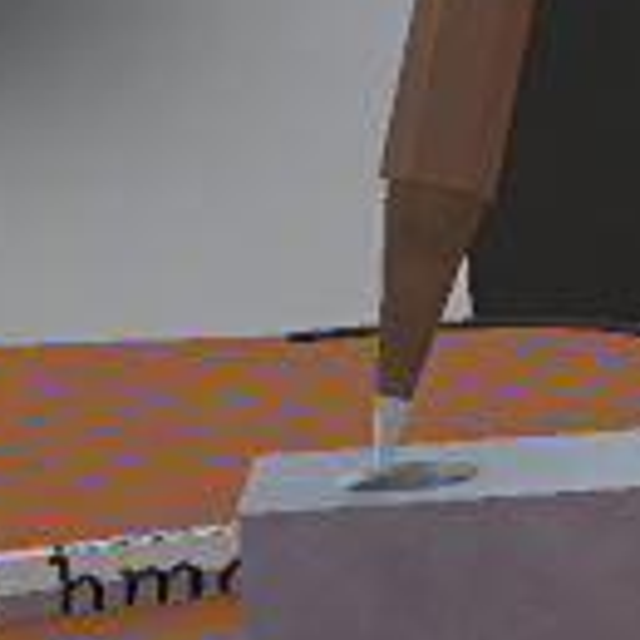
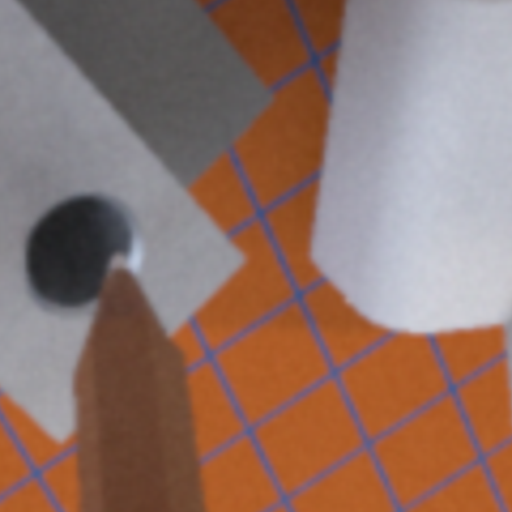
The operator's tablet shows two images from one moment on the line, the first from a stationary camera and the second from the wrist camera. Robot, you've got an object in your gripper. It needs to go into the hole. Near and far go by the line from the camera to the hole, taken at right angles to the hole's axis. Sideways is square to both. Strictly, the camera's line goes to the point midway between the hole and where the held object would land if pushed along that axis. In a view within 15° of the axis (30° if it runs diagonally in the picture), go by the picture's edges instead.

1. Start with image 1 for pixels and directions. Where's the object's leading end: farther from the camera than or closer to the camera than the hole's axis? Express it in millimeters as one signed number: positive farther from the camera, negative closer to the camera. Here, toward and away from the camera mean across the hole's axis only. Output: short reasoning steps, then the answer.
Image 1: leading end at (379, 469), hole at (407, 476)
Image 2: leading end at (118, 257), hole at (81, 256)
Let g be the gap along the axis, d the offset away from image 1's camera, and s the offset to the right in image 1
s ≈ -2.5 mm
In image 1 it looks 0.8 mm out along the axis: 0.98 g + 0.19 d = 0.8
In image 2 it looks 2.8 mm across the axis (right is positive): -0.99 d - 0.12 s = 2.8
Solving: g = 1.3 mm, d = -2.5 mm
So: -2.5
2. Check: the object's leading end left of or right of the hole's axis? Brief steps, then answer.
Leading end at (379, 469), hole at (407, 476)
Gap along the axis ≈ 1.3 mm
Pushed straight in, it lands at (380, 483)
Its miss has a component of 27.9 px left
Scale that way ≈ 11.07 px/mm
Offset = 27.9 / 11.07 = 2.5 mm
So: Left
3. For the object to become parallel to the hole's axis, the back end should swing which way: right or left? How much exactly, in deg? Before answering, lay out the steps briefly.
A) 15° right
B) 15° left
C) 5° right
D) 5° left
Leading end at (379, 469)
30 mm back along its center line: (445, 140)
If it were straight, that would be at (356, 134)
The difference has a component of 88.6 px right
At about 11.01 px/mm, that's 88.6 / 11.01 = 8.0 mm
Its back end leans asin(8.0 / 30) = 15° that way, so its leading end points left
So: B
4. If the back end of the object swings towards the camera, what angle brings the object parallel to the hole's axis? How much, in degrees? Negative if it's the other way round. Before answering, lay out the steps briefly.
If it were straight, the object would be seen about 79° from end-on
It's seen about 90° from end-on
Its back end leans 90 - 79 = 11° farther from the camera, so its leading end points closer to the camera
So: 11
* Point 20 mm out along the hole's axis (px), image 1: (392, 254)
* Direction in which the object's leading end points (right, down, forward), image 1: [-0.20, 0.96, -0.20]
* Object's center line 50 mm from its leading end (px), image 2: (139, 486)
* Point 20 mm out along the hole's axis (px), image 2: (152, 346)
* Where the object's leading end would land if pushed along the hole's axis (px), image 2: (113, 252)
